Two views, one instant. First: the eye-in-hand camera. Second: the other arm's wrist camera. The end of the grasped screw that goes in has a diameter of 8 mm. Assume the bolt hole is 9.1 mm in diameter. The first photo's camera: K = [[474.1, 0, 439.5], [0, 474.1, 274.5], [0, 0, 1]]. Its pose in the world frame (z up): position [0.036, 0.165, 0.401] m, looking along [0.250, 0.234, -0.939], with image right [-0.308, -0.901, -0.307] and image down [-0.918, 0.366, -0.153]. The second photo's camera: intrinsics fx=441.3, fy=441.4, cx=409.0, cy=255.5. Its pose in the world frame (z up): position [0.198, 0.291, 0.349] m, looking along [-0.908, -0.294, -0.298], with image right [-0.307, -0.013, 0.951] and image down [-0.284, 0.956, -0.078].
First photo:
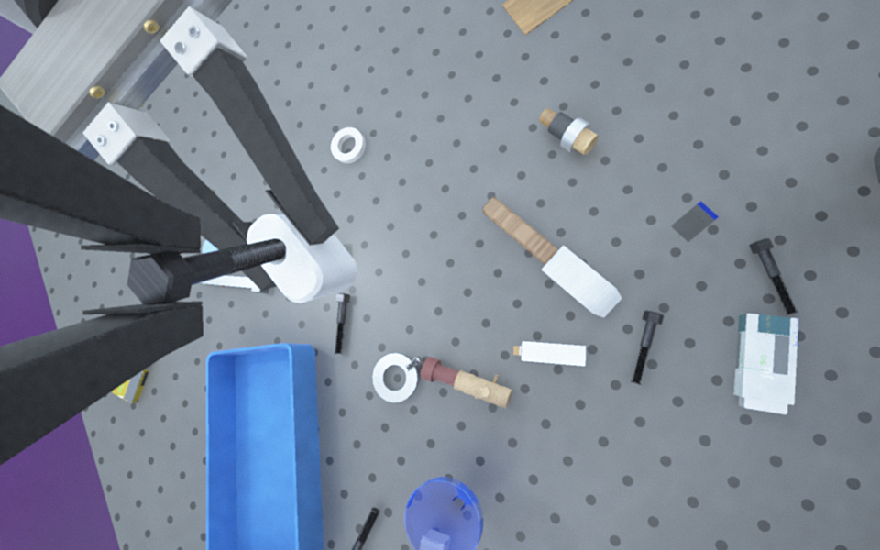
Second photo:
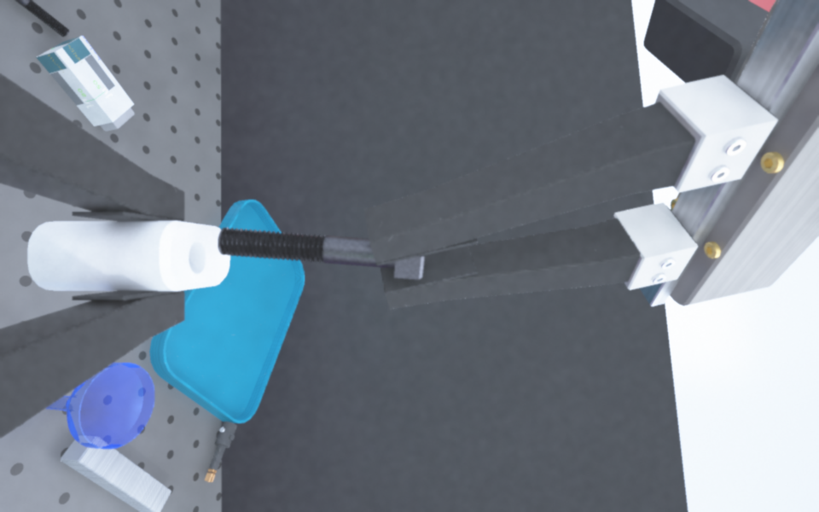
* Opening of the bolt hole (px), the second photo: (197, 257)
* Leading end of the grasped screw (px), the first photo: (277, 249)
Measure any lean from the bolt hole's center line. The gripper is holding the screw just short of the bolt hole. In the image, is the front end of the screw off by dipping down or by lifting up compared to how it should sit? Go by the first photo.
up
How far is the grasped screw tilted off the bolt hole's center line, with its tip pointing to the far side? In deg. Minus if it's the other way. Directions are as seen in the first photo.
-2
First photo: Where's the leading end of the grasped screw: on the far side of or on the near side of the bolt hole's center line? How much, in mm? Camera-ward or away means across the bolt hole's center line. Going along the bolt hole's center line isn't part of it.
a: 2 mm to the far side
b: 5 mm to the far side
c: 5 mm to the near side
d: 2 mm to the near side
c
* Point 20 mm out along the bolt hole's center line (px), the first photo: (241, 255)
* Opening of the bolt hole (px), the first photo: (275, 252)
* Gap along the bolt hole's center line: 6 mm
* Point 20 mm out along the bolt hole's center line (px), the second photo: (269, 257)
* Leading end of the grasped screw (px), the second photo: (222, 241)
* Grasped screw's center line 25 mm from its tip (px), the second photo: (313, 248)
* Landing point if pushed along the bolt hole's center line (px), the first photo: (286, 248)
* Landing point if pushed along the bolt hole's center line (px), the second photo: (200, 241)
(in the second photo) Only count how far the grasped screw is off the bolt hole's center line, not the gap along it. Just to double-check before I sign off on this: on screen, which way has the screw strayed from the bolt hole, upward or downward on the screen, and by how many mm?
Upward, 5 mm
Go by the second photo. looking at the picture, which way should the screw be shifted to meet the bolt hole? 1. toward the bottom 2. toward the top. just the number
1
